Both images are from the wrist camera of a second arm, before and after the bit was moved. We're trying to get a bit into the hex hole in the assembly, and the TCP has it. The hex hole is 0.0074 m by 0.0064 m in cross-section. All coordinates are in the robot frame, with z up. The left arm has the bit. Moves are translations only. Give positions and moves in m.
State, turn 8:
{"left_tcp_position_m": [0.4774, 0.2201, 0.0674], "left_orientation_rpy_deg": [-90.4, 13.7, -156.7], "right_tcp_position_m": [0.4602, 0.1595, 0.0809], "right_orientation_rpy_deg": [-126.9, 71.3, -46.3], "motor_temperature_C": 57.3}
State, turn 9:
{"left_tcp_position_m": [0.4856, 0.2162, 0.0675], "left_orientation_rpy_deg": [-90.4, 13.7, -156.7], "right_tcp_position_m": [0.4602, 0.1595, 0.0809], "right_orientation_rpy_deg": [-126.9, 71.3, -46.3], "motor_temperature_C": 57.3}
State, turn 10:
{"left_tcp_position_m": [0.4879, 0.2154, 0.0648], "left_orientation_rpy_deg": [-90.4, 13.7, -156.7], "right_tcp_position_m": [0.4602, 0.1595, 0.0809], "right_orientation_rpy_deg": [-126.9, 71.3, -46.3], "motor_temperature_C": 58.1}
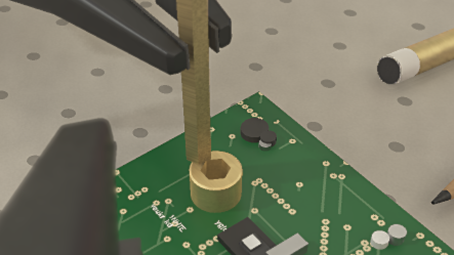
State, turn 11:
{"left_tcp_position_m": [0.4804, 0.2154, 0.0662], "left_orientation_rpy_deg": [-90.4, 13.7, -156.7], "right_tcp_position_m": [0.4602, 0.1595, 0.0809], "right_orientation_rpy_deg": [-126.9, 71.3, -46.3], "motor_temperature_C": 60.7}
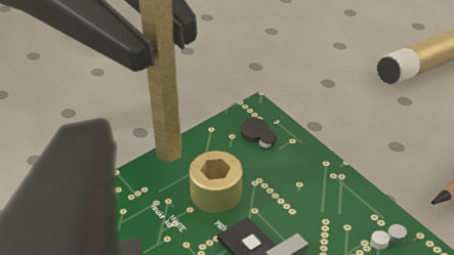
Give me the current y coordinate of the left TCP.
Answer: 0.2154

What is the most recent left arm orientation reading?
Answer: [-90.4, 13.7, -156.7]
